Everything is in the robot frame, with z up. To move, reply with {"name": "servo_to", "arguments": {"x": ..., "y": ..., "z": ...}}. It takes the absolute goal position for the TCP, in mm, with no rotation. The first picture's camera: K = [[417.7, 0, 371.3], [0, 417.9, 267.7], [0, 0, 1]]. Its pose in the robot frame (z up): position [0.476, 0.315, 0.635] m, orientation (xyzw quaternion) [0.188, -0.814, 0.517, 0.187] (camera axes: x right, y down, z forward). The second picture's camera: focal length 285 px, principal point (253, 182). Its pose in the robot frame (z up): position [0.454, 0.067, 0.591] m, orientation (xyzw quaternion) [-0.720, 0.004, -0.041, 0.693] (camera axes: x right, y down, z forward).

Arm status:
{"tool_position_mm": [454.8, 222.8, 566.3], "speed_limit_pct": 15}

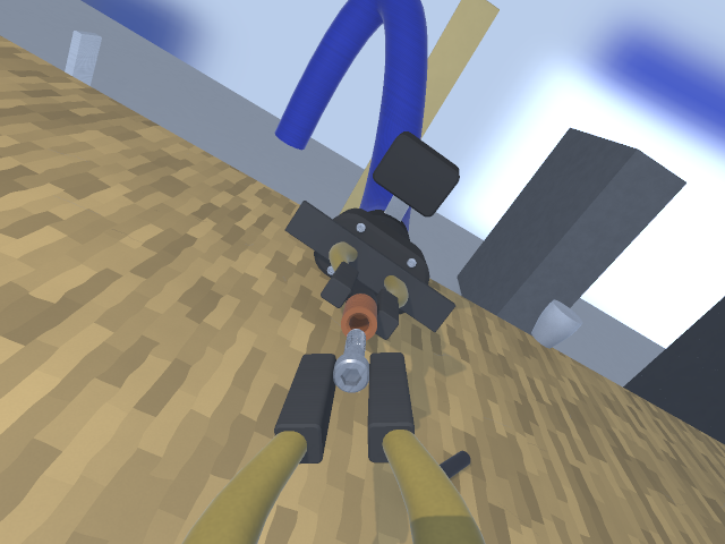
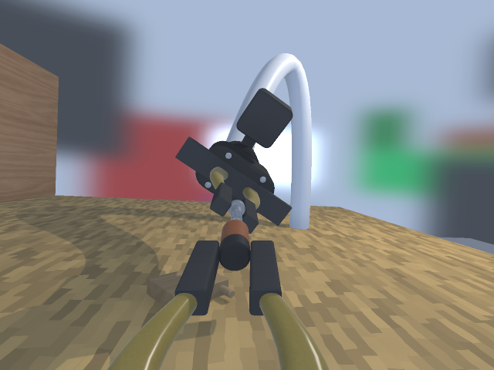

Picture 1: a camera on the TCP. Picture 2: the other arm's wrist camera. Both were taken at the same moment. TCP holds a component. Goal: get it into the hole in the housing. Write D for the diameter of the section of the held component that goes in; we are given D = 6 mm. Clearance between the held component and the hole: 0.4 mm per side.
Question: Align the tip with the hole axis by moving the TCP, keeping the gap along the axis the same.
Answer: {"name": "servo_to", "arguments": {"x": 454.5, "y": 222.8, "z": 566.3}}
